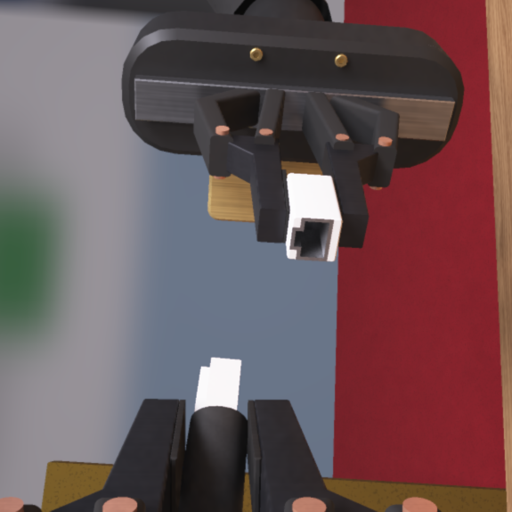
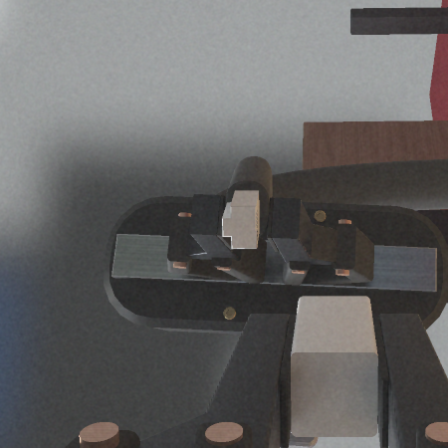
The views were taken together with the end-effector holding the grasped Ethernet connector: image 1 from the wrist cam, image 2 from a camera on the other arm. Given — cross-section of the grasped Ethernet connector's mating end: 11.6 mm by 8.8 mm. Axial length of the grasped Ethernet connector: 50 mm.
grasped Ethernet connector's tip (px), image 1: (225, 375)
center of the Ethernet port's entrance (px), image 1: (314, 239)
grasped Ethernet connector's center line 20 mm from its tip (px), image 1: (216, 450)
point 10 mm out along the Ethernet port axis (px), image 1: (317, 260)
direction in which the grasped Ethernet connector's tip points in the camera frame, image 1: [0.06, -0.60, 0.79]
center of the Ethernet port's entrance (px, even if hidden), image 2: (334, 330)
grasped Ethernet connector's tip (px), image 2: (243, 227)
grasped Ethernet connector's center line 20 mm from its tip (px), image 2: (248, 205)
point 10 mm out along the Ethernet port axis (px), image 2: (334, 311)
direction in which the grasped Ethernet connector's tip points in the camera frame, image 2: [0.05, 0.22, -0.97]
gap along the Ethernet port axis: 4.65 cm
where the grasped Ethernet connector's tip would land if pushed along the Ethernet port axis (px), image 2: (213, 289)
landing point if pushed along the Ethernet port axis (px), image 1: (229, 259)

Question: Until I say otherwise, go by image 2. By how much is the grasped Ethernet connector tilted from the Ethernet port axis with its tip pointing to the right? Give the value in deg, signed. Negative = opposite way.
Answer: +4

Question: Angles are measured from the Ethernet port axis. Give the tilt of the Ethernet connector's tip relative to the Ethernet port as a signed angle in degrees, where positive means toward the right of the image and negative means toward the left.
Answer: +4°

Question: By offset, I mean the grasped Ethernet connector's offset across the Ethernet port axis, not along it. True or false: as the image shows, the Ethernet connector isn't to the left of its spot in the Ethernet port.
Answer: False

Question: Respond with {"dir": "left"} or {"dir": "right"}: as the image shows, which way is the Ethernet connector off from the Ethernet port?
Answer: {"dir": "left"}

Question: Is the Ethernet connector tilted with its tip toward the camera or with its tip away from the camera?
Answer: It's tilted 3° with its tip away from the camera.

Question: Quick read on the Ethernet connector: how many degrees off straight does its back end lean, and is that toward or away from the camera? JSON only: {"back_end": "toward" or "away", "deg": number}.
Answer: {"back_end": "toward", "deg": 3}

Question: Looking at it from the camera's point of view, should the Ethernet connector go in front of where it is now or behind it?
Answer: behind

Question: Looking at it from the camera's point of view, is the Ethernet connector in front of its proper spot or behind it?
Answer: front

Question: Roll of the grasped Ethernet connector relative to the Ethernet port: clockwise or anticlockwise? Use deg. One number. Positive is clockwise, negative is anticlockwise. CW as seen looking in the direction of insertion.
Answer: 0

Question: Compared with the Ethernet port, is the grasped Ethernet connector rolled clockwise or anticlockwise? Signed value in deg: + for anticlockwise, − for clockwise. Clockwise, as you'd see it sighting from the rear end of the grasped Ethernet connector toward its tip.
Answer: 0

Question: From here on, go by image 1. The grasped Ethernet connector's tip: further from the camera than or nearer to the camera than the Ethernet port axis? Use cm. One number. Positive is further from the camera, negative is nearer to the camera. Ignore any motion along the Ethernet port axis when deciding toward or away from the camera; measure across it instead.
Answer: +0.52

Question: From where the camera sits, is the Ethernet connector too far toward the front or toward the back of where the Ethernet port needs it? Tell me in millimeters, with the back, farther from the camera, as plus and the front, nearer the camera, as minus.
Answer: +5.2 mm
